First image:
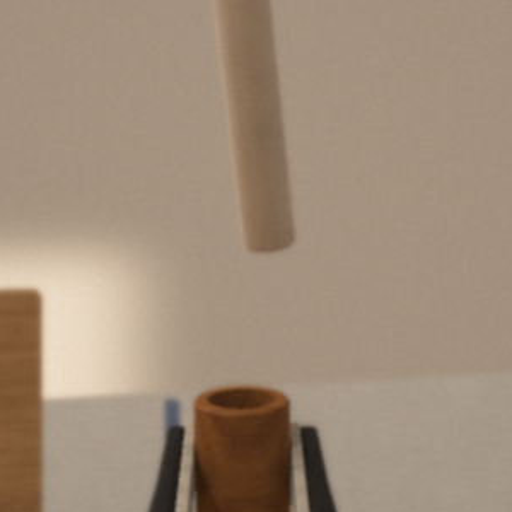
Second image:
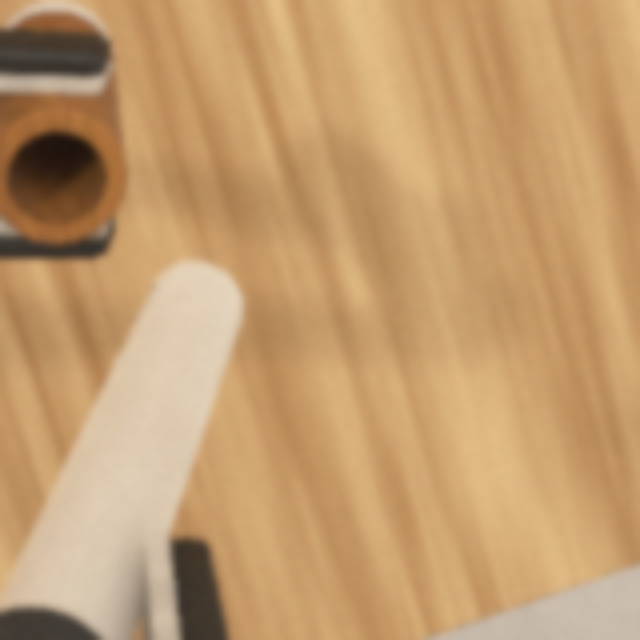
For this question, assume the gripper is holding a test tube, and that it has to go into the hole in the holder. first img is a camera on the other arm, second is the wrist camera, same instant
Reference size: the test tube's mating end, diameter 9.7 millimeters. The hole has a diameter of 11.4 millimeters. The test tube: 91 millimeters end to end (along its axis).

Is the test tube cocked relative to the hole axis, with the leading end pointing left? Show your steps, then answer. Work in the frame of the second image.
Leading end at (196, 304)
50 mm back along its center line: (118, 493)
If it were straight, that would be at (239, 553)
The difference has a component of 114.8 px left
At about 12.4 px/mm, that's 114.8 / 12.4 = 9.3 mm
Its tail end leans asin(9.3 / 50) = 11° that way, so its leading end points right
=> no
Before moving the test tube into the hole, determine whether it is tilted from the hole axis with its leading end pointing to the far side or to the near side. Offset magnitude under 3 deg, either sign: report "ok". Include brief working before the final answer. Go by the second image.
Leading end at (196, 304)
50 mm back along its center line: (118, 493)
If it were straight, that would be at (239, 553)
The difference has a component of 64.8 px to the near side
At about 11.24 px/mm, that's 64.8 / 11.24 = 5.8 mm
Its tail end leans asin(5.8 / 50) = 7° that way, so its leading end points to the far side
=> far side
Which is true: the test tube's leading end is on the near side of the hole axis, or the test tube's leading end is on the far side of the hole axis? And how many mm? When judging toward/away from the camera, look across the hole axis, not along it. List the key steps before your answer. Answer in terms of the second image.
The second image: leading end at (196, 304), hole at (57, 178)
The first image: leading end at (269, 244), hole at (241, 398)
Let g be the gap along the axis, d the offset away from the second image's camera, and s the offset to the right in the second image
s ≈ 13.6 mm
In the second image it looks 13.2 mm out along the axis: 0.35 g + 0.94 d - 0.07 s = 13.2
In the first image it looks 27.0 mm out along the axis: 0.96 g + 0.02 d + 0.29 s = 27.0
Solving: g = 23.9 mm, d = 6.2 mm
=> far side, 6.2 mm
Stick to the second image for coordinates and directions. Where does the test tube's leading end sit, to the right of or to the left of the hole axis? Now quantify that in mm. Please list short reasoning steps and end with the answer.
Leading end at (196, 304), hole at (57, 178)
Gap along the axis ≈ 24.0 mm
Pushed straight in, it lands at (181, 219)
Its miss has a component of 120.1 px right
Scale that way ≈ 8.85 px/mm
Offset = 120.1 / 8.85 = 13.6 mm
=> right, 13.6 mm
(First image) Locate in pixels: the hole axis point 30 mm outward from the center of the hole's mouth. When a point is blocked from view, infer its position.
(238, 219)
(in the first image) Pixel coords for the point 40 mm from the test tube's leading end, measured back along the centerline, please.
(243, 20)
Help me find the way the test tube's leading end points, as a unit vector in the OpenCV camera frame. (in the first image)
[0.12, 0.96, 0.26]
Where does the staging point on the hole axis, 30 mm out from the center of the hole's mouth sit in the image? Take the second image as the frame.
(59, 282)
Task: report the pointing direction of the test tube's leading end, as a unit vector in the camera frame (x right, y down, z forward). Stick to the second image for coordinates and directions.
[0.17, -0.14, 0.97]
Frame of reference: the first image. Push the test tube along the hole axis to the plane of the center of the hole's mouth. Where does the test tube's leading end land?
(271, 375)
